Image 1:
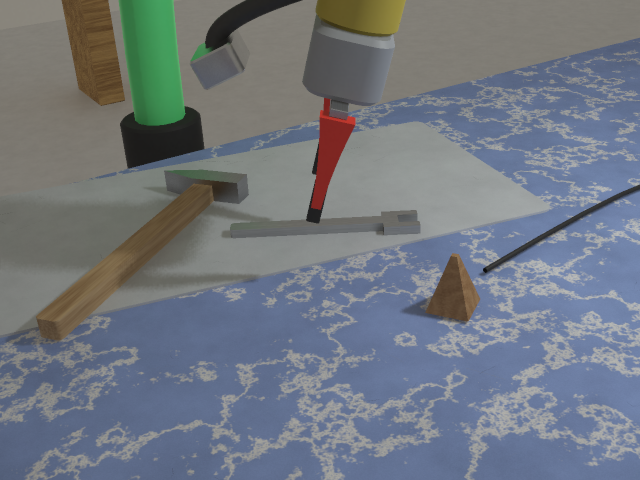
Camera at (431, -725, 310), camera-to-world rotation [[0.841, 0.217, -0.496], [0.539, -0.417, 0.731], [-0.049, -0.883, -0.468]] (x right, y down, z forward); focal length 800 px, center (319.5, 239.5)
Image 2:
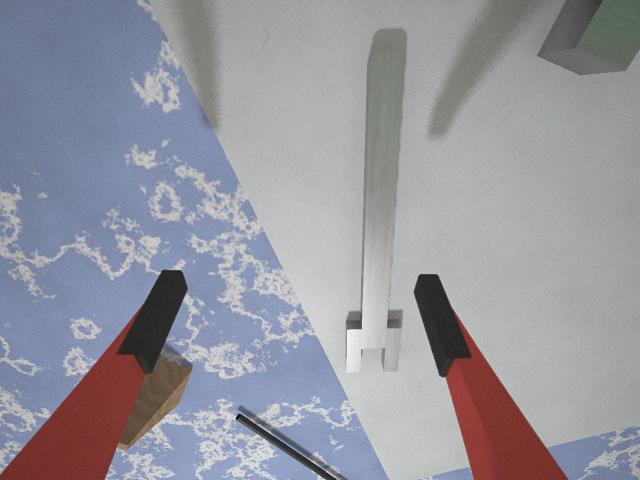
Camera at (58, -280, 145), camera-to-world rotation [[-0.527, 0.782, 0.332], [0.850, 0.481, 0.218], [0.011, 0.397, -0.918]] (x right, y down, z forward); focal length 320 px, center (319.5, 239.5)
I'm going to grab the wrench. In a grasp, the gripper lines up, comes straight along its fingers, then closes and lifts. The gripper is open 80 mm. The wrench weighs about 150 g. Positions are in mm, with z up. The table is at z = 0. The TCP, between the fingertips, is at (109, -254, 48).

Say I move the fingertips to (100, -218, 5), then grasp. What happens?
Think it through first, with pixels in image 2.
Open fingertips: (296, 252) and (459, 255)
Their height above the table: 5 mm
Way in: clear.
The fingers overlap it by 4 mm from their tips.
Width at the pads: 12 mm
Once gripped, the pads press on it head-on.
Weight: about 150 g
Center of mass: (376, 255)
The pads can hold that.
Answer: It's held firmly, and lifts cleanly.

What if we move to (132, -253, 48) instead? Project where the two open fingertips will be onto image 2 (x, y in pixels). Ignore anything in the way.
(164, 325) and (379, 328)

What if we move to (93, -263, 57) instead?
(169, 238) and (434, 243)

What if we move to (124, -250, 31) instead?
(198, 289) and (390, 292)
